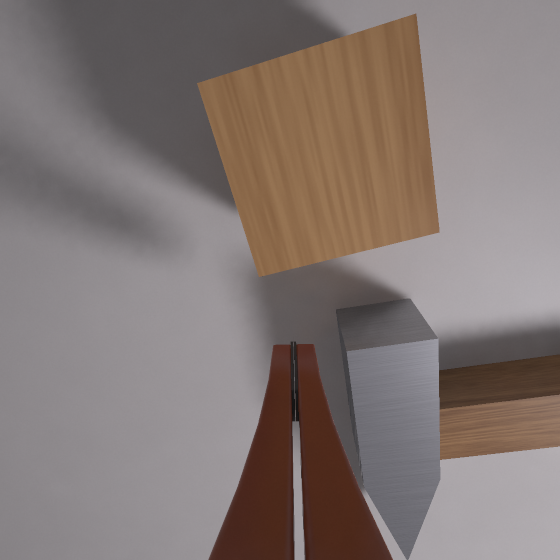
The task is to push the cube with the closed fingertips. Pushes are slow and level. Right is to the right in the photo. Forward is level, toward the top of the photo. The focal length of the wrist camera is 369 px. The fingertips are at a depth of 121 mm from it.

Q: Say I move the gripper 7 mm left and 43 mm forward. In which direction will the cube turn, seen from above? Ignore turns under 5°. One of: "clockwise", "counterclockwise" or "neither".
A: clockwise

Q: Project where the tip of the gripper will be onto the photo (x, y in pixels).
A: (271, 226)

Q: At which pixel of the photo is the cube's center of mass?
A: (318, 154)

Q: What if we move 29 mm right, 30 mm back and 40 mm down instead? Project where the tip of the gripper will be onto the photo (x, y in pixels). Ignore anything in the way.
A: (354, 360)

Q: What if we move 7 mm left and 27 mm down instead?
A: (274, 315)

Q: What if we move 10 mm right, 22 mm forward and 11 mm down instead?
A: (324, 282)
